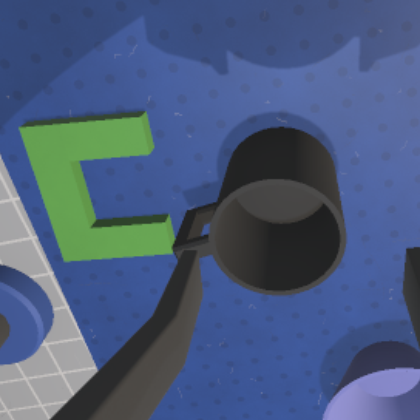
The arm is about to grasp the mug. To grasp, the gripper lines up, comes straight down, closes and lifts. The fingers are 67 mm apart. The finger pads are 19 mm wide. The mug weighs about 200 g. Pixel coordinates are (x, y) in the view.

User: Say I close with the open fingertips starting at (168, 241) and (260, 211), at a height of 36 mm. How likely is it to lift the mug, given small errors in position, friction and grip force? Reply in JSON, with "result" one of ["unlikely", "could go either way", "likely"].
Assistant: {"result": "likely"}
